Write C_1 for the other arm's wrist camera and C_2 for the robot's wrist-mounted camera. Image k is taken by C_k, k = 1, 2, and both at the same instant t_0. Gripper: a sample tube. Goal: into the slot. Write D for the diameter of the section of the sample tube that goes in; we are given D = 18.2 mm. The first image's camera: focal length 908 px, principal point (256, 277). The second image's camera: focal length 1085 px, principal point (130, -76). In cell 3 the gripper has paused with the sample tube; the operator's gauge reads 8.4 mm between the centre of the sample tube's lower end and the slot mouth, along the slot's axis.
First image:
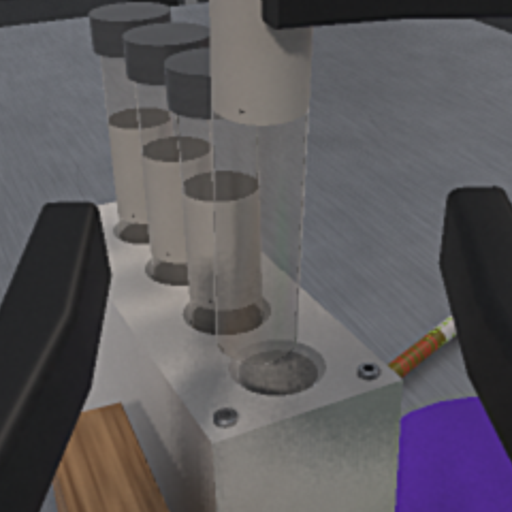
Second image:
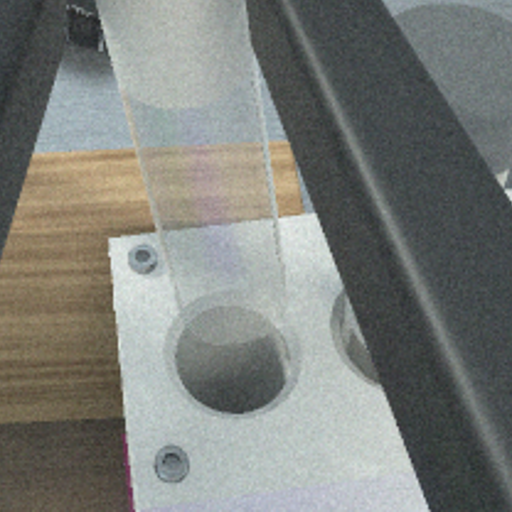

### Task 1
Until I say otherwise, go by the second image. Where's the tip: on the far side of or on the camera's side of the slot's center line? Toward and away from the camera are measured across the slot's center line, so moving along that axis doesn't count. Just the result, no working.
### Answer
far side

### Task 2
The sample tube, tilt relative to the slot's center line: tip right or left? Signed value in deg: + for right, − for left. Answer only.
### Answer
+7.3

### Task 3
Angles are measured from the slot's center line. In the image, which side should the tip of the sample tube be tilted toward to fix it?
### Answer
Left
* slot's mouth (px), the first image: (277, 366)
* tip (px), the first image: (256, 339)
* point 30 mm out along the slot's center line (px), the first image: (274, 250)
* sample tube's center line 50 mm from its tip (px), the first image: (259, 138)
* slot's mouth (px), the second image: (232, 351)
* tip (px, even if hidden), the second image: (232, 296)
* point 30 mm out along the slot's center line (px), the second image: (236, 245)
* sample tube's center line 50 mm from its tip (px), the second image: (190, 92)
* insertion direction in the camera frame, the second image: [0.04, 0.77, 0.64]
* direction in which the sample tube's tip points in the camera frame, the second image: [0.17, 0.76, 0.63]
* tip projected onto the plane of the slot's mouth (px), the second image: (231, 324)
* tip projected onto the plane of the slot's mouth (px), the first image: (257, 370)

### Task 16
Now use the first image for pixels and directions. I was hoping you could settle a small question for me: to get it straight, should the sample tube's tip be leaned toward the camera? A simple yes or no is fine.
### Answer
Yes

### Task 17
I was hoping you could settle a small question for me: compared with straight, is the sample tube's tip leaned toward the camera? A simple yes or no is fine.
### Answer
No
